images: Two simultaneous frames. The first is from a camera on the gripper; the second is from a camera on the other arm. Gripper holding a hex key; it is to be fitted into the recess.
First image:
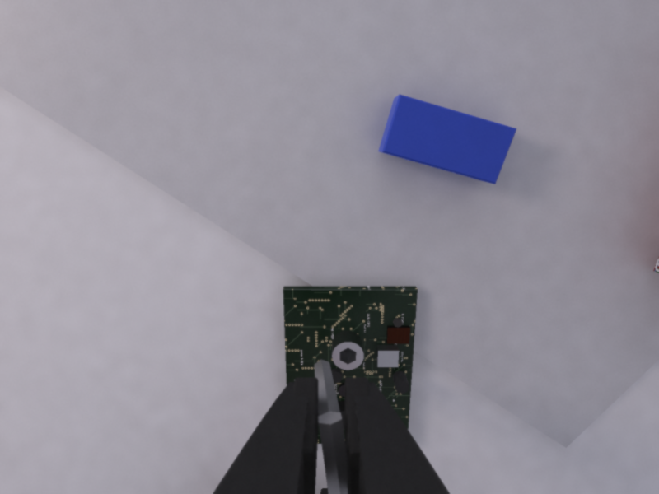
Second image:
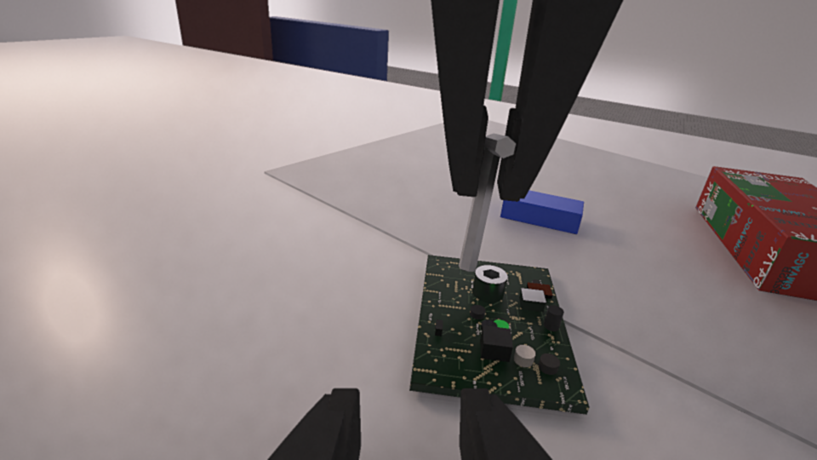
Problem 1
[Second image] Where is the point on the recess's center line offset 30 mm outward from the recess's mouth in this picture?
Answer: x=503, y=207
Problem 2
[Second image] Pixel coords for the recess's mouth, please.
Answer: x=491, y=274
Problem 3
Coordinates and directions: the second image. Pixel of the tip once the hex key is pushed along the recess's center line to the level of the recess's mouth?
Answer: x=465, y=275
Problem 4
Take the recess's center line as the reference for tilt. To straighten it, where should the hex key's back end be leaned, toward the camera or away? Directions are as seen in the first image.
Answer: It should be leaned away from the camera.
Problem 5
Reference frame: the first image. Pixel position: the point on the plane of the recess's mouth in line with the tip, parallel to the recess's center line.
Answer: x=322, y=363
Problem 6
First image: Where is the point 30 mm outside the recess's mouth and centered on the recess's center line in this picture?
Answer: x=351, y=406
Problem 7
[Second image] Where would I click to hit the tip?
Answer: x=466, y=269
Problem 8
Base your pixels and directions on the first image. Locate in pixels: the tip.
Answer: x=322, y=367
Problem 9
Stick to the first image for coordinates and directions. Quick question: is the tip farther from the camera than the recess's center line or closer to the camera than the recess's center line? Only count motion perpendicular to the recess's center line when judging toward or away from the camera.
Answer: Farther
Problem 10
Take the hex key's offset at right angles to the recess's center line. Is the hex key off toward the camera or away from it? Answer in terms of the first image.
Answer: away
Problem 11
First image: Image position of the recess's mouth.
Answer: x=347, y=356
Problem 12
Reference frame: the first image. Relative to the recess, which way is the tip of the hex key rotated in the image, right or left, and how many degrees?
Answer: Left, 5 degrees
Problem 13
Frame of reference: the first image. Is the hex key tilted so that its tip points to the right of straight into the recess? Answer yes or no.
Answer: no
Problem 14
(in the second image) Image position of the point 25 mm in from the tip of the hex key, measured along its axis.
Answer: x=479, y=208
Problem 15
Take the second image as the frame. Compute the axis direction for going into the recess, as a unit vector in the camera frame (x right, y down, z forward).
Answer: [-0.06, 0.87, 0.48]
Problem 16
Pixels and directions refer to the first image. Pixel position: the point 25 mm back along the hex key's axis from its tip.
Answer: x=326, y=393
